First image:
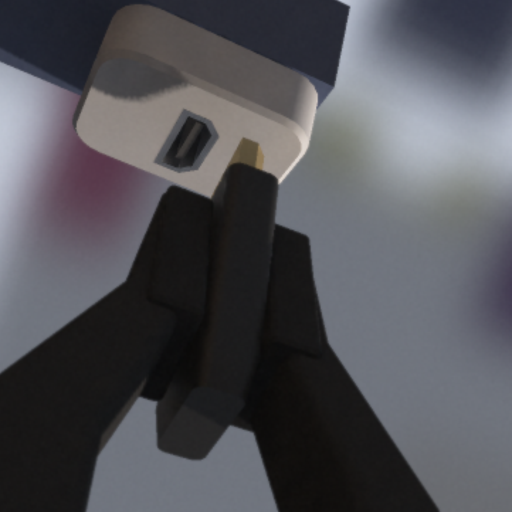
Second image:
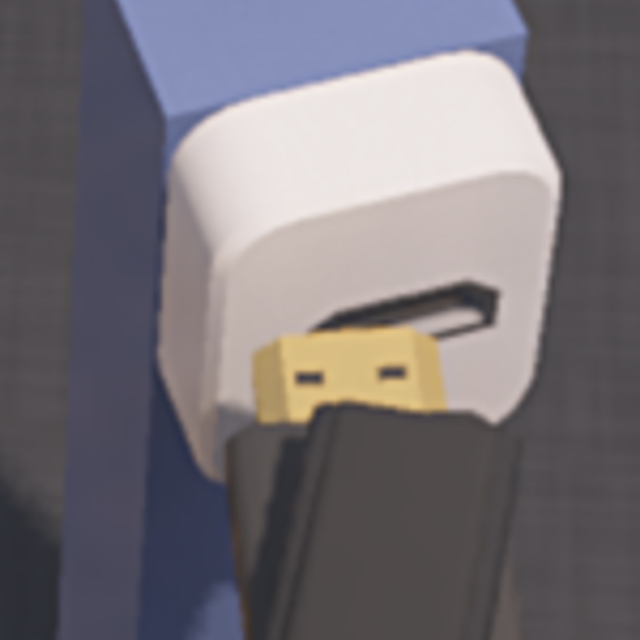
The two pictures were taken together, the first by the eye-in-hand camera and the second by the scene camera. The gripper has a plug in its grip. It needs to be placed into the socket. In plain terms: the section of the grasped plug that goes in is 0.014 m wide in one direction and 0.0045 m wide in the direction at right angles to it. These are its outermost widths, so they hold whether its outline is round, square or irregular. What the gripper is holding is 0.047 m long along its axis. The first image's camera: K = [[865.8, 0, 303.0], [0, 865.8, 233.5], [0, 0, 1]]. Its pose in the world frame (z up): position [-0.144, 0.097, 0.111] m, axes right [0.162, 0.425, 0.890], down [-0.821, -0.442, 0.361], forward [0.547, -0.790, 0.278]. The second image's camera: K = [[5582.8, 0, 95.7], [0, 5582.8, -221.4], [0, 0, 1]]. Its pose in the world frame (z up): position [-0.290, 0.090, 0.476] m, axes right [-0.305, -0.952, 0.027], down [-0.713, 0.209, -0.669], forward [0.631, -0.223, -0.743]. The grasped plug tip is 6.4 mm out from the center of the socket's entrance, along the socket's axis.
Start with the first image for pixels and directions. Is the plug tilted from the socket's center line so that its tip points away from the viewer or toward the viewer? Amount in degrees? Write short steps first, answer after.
If it were straight, the plug would be seen about 54° from end-on
It's seen about 41° from end-on
Its rear end leans 54 - 41 = 13° toward the viewer, so its tip points away from the viewer
So: 13° away
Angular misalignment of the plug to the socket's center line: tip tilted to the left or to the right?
left
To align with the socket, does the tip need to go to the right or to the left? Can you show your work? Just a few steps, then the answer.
Tip at (239, 171), socket at (188, 145)
Gap along the axis ≈ 6.4 mm
Pushed straight in, it lands at (247, 141)
Its miss has a component of 55.8 px to the right
Scale that way ≈ 6.07 px/mm
Offset = 55.8 / 6.07 = 9.2 mm
So: left
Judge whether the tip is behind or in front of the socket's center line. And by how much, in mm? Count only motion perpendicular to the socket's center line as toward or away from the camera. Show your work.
The first image: tip at (239, 171), socket at (188, 145)
The second image: tip at (344, 347), socket at (398, 323)
Let g be the gap along the axis, d the offset away from the first image's camera, and s the offset to the right in the first image
s ≈ 9.2 mm
In the first image it looks 1.6 mm out along the axis: 0.8 g + 0.6 d - 0.02 s = 1.6
In the second image it looks -4.4 mm across the axis (right is positive): 0.99 d + 0.11 s = -4.4
Solving: g = 6.3 mm, d = -5.5 mm
So: 5.5 mm in front
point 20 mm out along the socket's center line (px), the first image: (158, 243)
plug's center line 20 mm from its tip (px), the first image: (225, 262)
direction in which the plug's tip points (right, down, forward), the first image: [0.05, -0.70, 0.71]
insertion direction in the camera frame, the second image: [-0.30, -0.71, 0.63]
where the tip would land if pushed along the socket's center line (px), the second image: (316, 282)
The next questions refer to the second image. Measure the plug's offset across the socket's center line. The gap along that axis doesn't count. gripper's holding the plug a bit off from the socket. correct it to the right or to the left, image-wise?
to the right
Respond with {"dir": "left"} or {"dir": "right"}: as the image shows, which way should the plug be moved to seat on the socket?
{"dir": "right"}
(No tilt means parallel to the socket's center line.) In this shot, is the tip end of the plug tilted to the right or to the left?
It's tilted to the right.
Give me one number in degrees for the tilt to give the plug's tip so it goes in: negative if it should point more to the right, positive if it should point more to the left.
+12°
